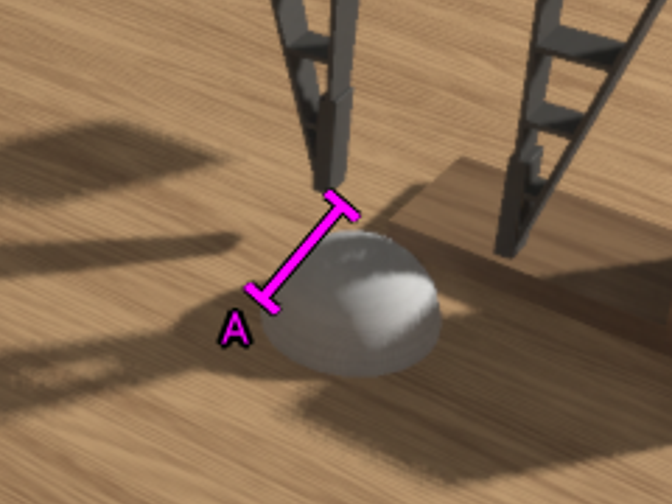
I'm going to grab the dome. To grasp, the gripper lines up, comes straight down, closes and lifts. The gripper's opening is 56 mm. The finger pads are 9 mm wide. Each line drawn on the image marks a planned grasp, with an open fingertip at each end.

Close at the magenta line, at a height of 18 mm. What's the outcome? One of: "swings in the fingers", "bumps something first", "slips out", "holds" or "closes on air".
slips out
